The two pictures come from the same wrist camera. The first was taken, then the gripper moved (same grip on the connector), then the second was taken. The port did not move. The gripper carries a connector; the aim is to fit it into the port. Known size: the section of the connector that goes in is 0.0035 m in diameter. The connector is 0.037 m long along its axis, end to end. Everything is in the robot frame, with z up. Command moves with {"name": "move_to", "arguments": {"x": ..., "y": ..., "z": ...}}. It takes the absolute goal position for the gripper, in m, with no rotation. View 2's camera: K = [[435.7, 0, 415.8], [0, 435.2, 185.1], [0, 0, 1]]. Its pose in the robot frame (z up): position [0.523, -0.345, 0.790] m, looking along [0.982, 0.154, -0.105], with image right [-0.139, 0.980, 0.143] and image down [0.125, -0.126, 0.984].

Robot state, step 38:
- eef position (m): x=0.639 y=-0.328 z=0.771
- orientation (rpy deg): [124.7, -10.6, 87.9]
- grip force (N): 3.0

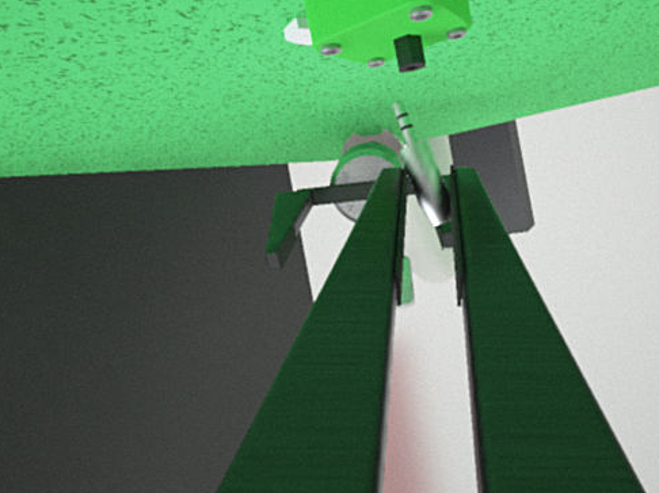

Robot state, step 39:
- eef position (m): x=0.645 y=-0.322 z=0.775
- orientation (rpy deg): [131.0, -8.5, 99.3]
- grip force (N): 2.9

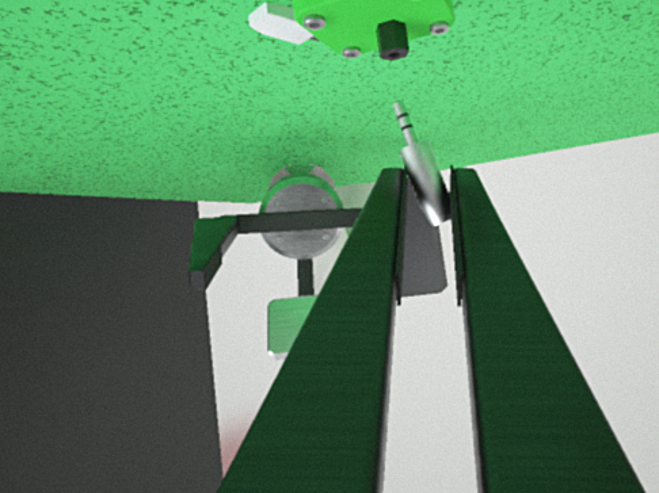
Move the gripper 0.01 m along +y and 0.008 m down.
{"name": "move_to", "arguments": {"x": 0.645, "y": -0.312, "z": 0.767}}
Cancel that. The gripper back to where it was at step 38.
{"name": "move_to", "arguments": {"x": 0.639, "y": -0.328, "z": 0.771}}
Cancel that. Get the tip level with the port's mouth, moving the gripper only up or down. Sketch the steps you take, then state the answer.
Now at x=0.645 y=-0.322 z=0.775
Move by x=0.000 y=0.000 z=-0.016
x: 0.645 + 0.000 = 0.645
y: -0.322 + 0.000 = -0.322
z: 0.775 - 0.016 = 0.759
So: {"name": "move_to", "arguments": {"x": 0.645, "y": -0.322, "z": 0.759}}
